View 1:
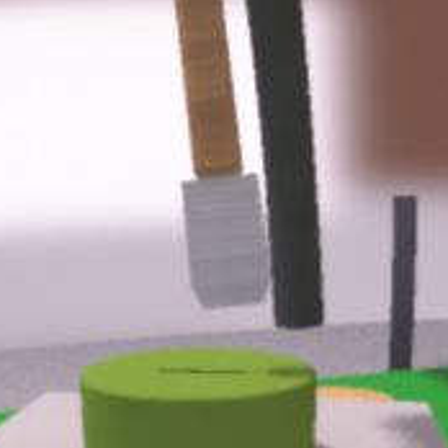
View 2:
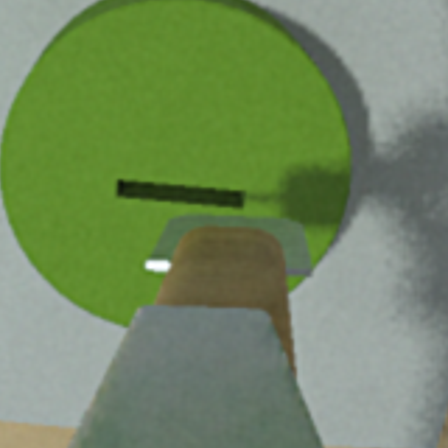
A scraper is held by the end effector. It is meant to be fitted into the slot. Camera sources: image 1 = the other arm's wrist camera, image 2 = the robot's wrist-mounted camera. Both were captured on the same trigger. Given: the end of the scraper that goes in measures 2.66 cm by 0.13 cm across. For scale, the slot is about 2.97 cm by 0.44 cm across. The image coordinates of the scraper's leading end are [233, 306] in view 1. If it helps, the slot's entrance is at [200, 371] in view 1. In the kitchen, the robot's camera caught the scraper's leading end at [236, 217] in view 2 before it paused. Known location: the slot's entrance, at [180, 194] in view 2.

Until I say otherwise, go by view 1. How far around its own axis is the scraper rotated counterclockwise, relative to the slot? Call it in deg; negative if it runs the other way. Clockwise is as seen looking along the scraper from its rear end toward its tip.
+5
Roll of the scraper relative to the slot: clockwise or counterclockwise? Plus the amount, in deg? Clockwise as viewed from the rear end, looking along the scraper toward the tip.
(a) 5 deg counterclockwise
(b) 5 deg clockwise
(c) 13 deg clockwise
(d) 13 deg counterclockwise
a
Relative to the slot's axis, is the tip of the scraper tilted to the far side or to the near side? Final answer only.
Near side
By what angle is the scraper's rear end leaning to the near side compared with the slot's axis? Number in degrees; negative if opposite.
-10
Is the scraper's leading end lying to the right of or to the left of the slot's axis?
Right
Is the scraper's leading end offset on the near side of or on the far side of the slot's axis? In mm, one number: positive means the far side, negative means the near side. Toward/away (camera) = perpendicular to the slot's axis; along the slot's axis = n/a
+2.1
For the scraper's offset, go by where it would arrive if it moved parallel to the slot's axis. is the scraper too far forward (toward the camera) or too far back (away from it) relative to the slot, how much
too far back, 2.1 mm
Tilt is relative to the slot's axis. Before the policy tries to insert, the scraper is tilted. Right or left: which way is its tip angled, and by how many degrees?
Right, 6 degrees
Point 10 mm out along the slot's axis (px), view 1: [200, 342]
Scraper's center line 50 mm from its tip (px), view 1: [217, 161]
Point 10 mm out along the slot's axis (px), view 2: [181, 209]
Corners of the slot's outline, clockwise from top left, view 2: [117, 179], [246, 191], [243, 208], [115, 197]
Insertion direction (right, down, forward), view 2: [-0.01, -0.38, 0.92]
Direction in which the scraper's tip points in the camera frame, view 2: [0.10, -0.21, 0.97]
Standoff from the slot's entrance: 21.7 mm
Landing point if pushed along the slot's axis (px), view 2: [229, 183]
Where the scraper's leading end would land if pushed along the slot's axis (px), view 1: [233, 369]
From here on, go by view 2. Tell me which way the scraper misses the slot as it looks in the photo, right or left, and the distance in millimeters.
Right, 11.3 millimeters
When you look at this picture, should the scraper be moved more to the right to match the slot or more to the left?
left
